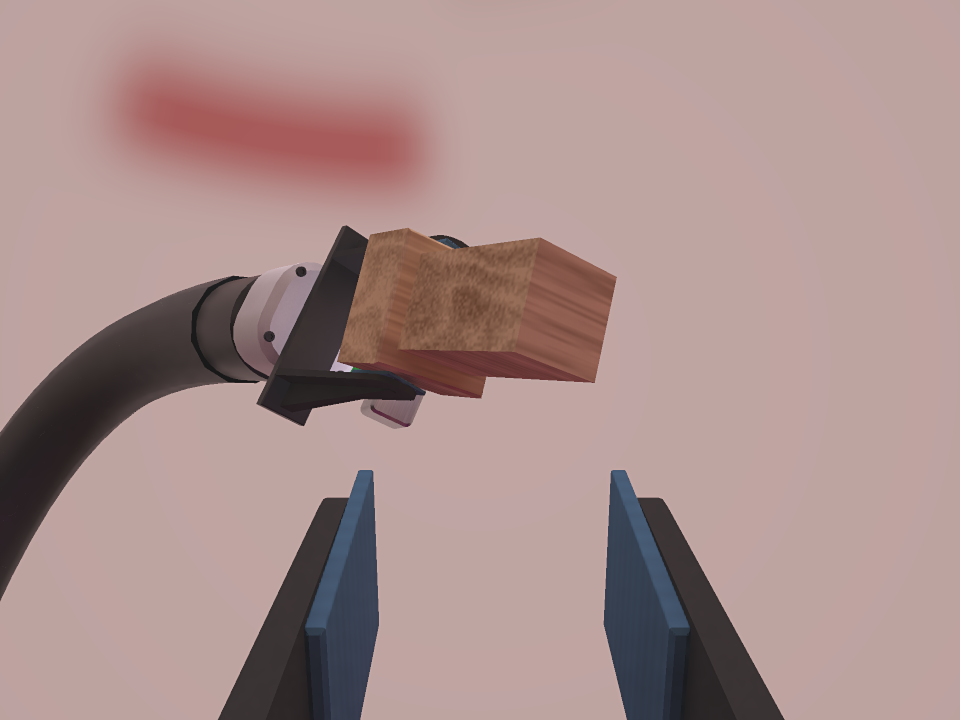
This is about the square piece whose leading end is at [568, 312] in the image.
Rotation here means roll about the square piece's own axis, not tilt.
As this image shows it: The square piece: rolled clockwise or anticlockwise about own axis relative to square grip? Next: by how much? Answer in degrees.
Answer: 11° anticlockwise
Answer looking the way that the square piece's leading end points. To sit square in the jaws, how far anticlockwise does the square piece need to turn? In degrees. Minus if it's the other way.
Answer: 11
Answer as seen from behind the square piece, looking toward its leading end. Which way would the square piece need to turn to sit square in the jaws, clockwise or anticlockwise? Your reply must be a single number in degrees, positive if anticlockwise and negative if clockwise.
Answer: 11
